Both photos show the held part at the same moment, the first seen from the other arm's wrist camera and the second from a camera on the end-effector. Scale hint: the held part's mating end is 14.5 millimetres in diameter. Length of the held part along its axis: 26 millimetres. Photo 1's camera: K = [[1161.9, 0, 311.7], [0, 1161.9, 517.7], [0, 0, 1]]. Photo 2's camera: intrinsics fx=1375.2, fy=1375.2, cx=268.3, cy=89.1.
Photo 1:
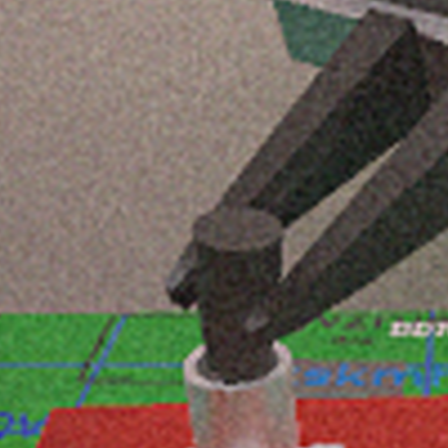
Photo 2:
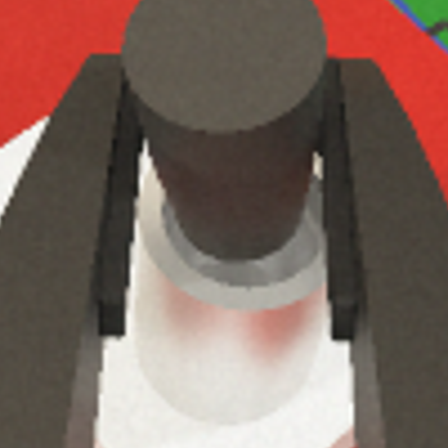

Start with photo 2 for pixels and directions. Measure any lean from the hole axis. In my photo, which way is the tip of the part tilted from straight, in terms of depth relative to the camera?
Away from the camera
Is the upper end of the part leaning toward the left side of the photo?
Yes
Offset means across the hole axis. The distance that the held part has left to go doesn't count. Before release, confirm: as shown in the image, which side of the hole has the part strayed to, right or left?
Left
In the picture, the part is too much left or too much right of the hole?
Too much left
